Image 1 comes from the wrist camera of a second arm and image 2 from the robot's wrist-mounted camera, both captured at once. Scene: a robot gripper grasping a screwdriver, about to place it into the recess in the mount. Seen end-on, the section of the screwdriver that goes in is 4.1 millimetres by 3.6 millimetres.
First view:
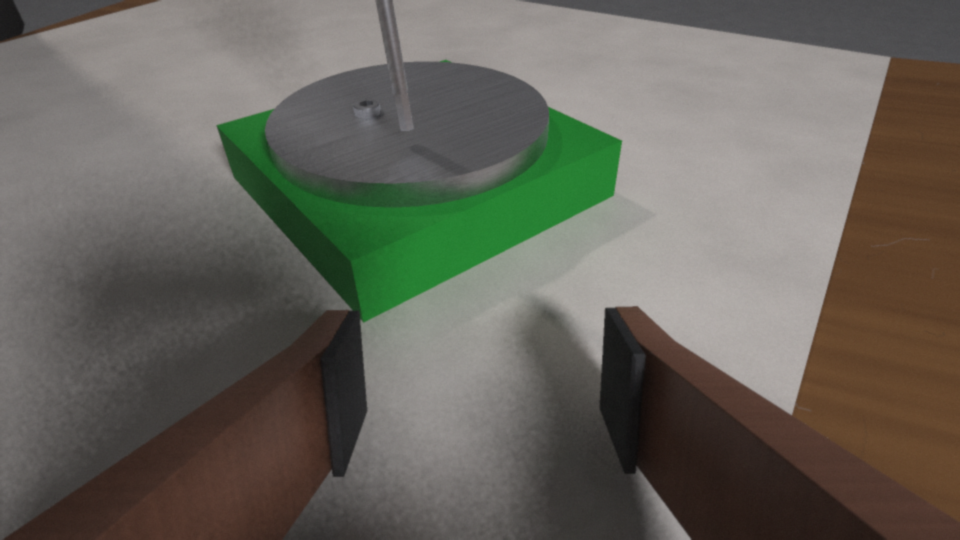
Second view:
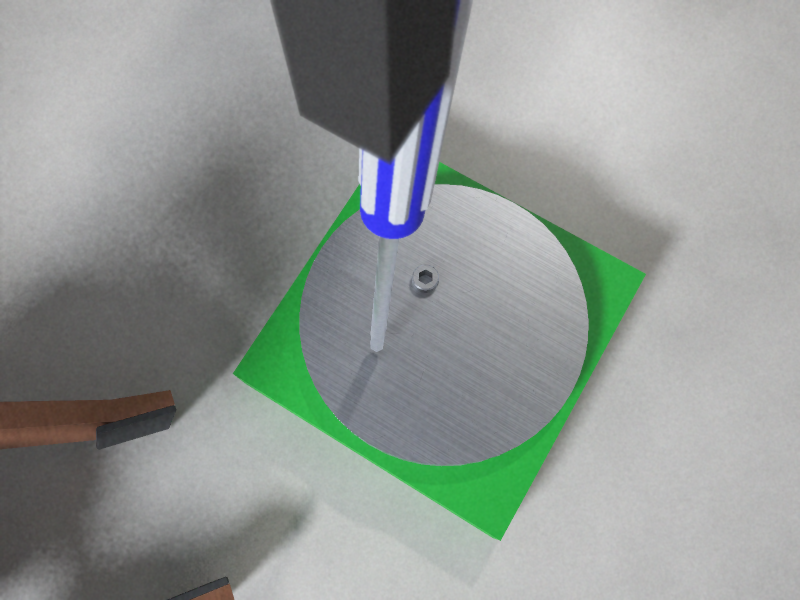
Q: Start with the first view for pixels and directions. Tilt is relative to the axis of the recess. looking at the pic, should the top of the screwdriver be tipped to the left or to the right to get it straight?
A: right
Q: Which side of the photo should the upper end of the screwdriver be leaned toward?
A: The right.
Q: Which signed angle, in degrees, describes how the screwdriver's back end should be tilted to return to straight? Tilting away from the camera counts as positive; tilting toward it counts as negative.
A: -7°
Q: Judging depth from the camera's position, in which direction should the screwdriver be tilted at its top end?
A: Toward the camera's position
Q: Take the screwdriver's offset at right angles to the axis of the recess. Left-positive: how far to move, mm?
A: 10.6 mm
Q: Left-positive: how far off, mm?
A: -10.6 mm
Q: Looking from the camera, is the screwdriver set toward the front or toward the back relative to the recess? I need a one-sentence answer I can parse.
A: It is set toward the front.
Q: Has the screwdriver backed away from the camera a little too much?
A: No
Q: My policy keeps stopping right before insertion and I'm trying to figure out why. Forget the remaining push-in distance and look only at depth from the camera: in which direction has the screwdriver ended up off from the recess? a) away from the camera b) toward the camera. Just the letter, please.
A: b
